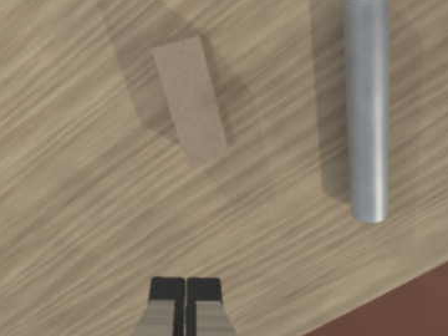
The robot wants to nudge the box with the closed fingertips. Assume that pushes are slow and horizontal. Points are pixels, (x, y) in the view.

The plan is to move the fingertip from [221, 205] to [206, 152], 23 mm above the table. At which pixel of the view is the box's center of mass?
[193, 99]

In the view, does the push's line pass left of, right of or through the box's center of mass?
Through it

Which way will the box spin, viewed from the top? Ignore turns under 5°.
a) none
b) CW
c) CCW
a
